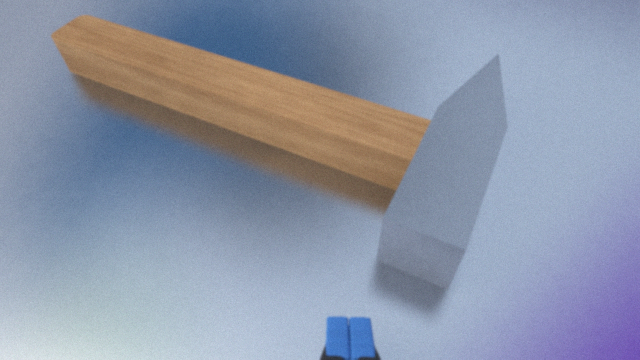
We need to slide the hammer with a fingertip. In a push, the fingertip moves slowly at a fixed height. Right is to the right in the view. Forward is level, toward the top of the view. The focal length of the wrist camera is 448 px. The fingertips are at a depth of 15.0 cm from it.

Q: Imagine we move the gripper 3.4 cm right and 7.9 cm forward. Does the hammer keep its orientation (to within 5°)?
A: Yes
